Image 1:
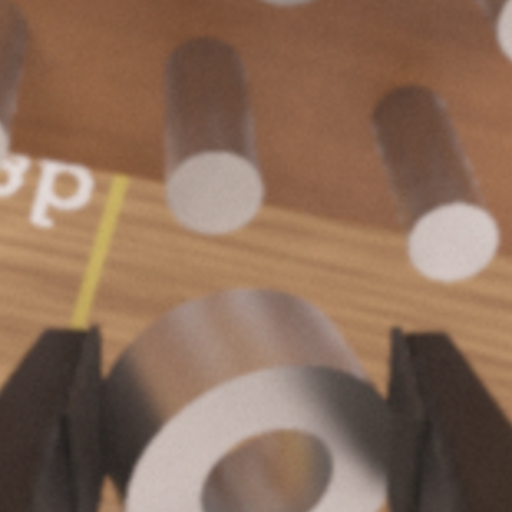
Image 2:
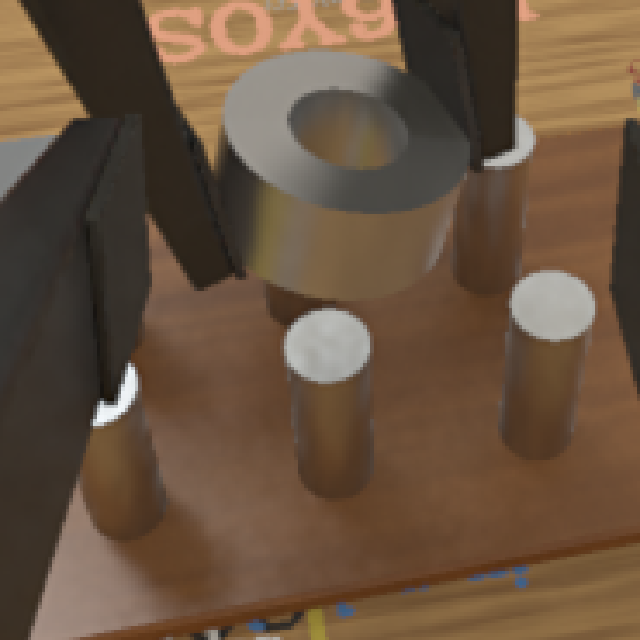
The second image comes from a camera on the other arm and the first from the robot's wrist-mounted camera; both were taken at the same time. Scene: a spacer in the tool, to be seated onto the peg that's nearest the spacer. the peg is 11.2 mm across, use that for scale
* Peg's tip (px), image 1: (214, 193)
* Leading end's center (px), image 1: (224, 402)
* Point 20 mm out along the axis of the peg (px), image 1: (224, 294)
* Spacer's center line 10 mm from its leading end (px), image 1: (257, 465)
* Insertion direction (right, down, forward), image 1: [-0.08, -0.65, 0.76]
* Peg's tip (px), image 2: (327, 345)
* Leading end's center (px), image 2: (326, 215)
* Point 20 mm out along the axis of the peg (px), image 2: (321, 252)
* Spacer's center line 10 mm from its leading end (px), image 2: (343, 147)
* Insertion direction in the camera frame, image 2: [0.00, 0.64, 0.77]
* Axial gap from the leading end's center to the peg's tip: 32.3 mm
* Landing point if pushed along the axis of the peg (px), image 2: (336, 371)
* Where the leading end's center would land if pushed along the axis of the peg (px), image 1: (209, 223)

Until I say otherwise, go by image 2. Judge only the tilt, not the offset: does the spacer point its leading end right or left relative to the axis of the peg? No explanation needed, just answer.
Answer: Left

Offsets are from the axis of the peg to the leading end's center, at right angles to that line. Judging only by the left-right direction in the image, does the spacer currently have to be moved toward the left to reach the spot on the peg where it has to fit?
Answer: Yes

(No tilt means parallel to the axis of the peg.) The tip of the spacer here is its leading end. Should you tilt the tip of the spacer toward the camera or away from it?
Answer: away

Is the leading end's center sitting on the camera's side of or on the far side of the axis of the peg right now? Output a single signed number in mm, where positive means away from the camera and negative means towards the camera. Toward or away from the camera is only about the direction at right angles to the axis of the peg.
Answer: -4.1

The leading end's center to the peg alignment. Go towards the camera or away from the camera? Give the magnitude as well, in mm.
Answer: 4.1 mm away

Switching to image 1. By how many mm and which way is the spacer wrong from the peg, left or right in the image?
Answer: 1.0 mm left

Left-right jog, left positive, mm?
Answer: -1.0 mm
